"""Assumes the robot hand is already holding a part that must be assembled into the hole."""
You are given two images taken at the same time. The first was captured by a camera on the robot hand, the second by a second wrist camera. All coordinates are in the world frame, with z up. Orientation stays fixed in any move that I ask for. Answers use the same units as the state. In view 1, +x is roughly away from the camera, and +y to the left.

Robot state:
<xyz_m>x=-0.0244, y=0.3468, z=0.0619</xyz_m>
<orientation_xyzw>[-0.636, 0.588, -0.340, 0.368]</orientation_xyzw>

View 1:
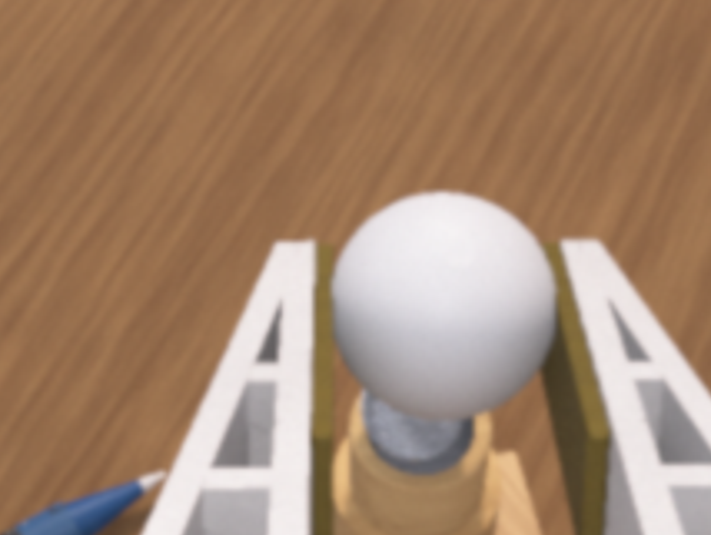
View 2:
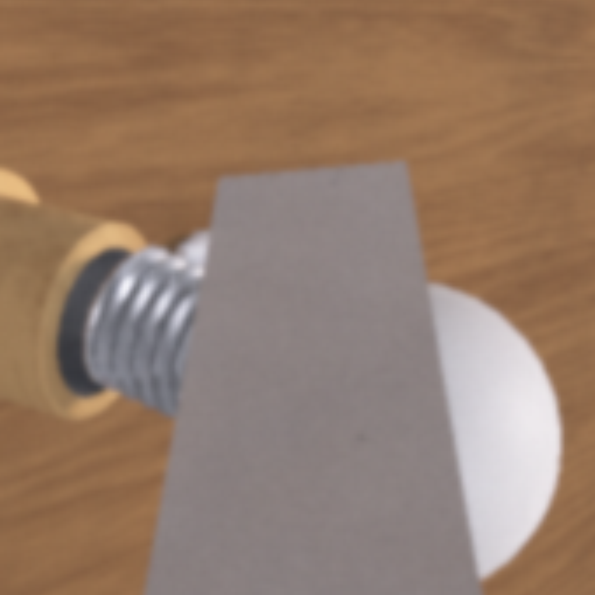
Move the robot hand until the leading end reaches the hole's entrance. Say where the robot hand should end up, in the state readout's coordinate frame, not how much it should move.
x=-0.0247, y=0.3457, z=0.0595
